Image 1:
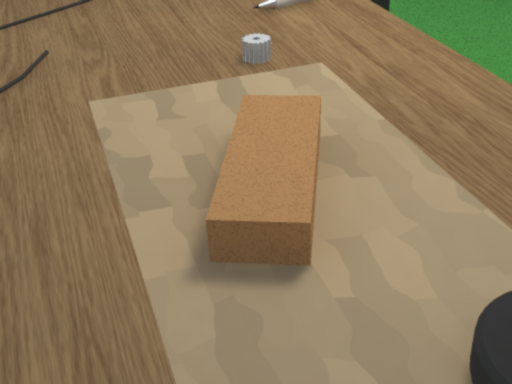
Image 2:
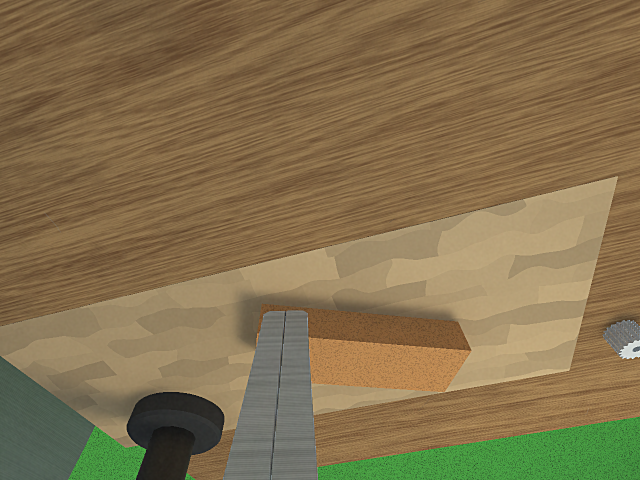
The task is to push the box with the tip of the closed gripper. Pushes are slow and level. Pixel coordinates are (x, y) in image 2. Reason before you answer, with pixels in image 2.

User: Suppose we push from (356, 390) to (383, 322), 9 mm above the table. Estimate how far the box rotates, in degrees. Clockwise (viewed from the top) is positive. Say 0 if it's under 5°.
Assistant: Center of mass: (357, 350)
Looking along the push, its line passes 15 mm right of the center of mass.
Pushing on the right turns it counterclockwise.
Answer: -37
